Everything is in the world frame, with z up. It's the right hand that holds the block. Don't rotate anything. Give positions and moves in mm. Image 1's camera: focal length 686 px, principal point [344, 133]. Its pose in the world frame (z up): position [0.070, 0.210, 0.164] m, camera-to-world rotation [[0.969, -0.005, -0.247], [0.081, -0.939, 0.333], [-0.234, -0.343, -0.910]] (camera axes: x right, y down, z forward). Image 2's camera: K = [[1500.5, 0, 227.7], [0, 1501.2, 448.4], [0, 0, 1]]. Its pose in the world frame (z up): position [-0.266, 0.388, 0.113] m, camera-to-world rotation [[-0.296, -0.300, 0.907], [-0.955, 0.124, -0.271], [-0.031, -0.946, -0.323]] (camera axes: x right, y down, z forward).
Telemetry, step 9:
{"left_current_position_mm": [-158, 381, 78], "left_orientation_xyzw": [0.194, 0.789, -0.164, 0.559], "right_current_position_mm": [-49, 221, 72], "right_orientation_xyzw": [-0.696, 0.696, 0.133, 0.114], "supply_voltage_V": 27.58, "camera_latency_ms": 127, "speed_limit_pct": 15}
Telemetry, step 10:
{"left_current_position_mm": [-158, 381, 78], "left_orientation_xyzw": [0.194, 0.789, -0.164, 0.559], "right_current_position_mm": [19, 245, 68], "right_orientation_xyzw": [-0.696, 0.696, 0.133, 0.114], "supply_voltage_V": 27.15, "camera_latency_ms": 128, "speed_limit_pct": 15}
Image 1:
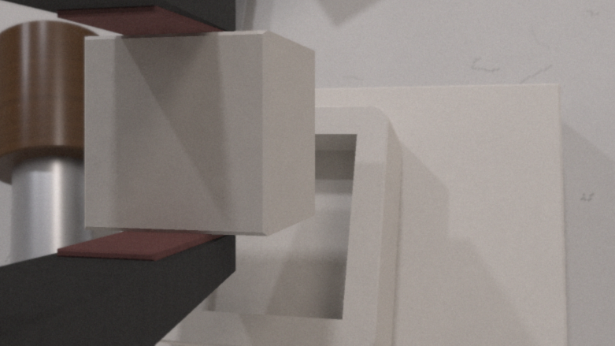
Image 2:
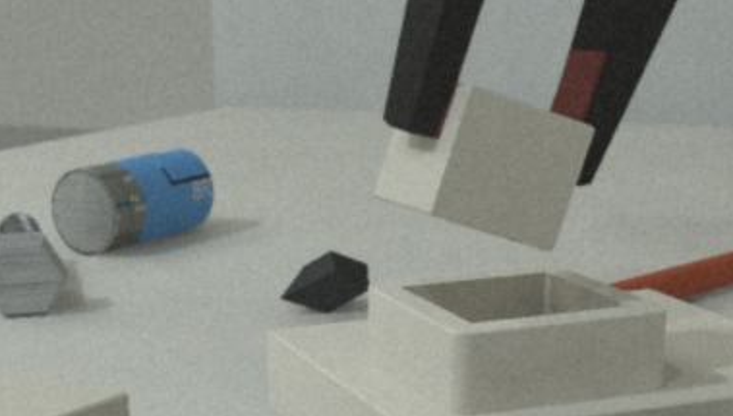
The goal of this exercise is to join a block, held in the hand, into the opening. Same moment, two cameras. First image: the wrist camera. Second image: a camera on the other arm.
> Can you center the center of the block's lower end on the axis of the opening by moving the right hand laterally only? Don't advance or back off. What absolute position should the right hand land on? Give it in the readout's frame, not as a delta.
[19, 233, 68]
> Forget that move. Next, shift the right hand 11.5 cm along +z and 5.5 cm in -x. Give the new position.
[-36, 245, 183]
